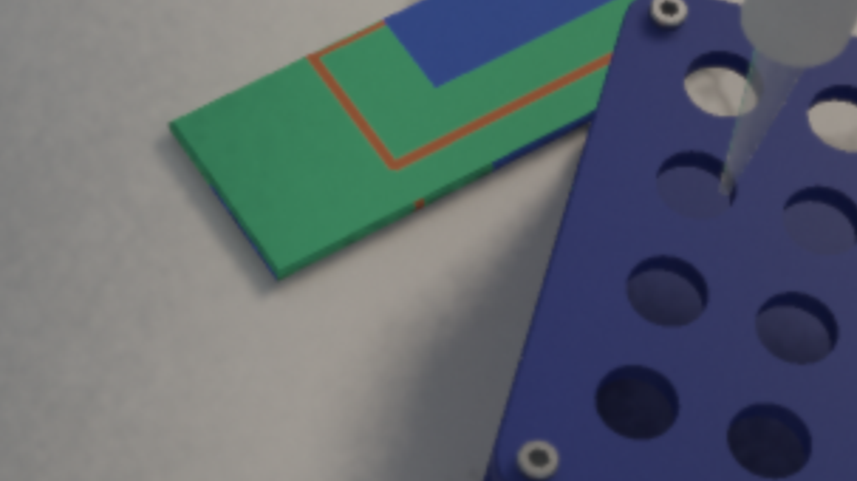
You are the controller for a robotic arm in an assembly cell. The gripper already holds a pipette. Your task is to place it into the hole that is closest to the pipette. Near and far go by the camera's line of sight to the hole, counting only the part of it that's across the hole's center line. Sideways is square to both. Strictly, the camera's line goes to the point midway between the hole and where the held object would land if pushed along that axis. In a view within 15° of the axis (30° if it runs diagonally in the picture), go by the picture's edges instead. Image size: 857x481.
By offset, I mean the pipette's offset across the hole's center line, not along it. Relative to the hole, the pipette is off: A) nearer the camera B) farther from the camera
B
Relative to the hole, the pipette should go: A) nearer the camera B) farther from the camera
A
